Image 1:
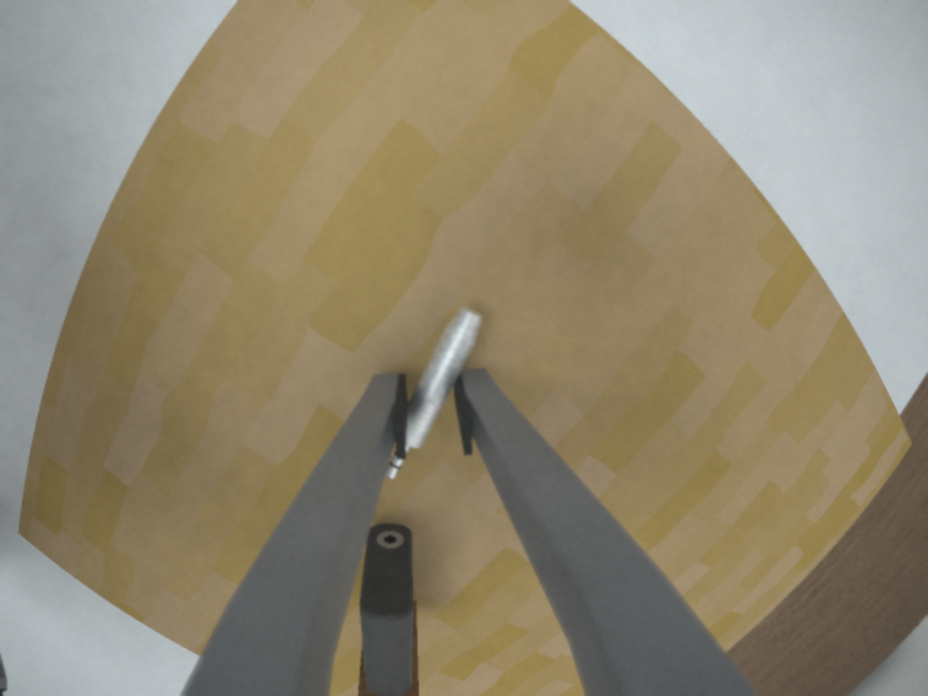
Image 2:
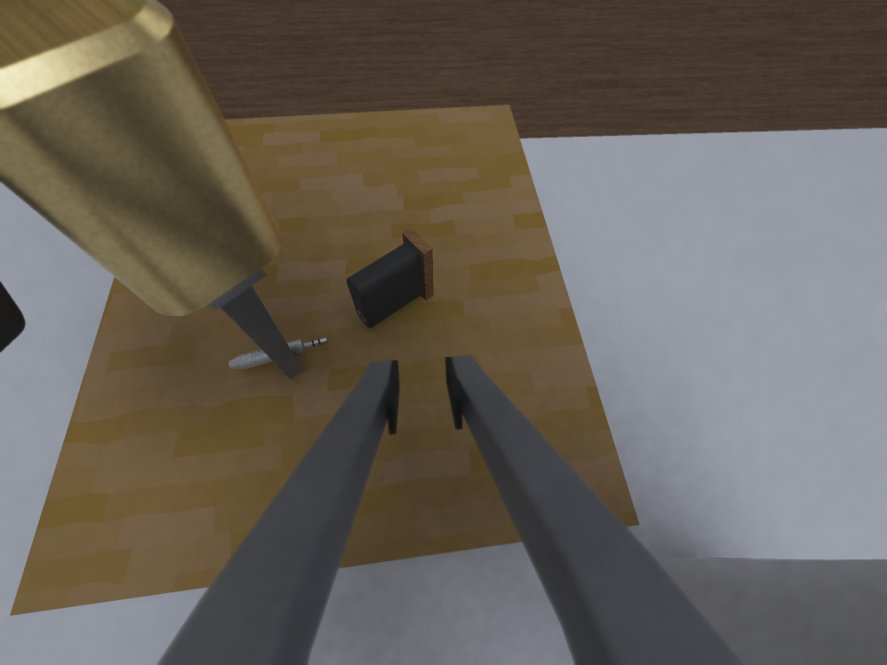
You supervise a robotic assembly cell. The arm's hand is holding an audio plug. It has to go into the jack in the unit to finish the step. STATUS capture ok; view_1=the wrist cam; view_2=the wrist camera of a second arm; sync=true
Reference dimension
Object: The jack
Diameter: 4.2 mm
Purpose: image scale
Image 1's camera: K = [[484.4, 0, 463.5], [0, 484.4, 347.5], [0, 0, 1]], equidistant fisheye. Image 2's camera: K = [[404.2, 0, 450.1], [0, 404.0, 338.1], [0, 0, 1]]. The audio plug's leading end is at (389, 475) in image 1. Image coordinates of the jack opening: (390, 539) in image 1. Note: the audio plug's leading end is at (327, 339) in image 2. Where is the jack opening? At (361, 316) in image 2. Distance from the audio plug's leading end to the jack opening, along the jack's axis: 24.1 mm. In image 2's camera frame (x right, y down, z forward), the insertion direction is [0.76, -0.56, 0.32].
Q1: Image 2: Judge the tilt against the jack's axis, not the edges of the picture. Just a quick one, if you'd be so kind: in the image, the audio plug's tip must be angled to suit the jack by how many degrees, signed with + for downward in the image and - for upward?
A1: -18.9°
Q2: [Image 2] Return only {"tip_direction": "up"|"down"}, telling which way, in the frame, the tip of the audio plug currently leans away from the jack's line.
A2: {"tip_direction": "down"}
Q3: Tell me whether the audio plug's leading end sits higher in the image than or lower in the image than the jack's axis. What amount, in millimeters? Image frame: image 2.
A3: 1 mm lower
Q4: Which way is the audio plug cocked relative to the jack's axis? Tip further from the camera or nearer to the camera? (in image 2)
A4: nearer
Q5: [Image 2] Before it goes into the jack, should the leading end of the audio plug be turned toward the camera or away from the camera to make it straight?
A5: away
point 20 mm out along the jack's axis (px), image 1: (390, 488)
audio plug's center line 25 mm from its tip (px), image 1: (424, 406)
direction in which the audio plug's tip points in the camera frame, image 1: [-0.44, 0.86, 0.24]
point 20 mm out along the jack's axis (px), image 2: (333, 334)
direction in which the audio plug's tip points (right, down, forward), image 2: [0.95, -0.26, 0.18]
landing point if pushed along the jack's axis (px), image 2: (362, 317)
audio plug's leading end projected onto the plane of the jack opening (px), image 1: (389, 538)
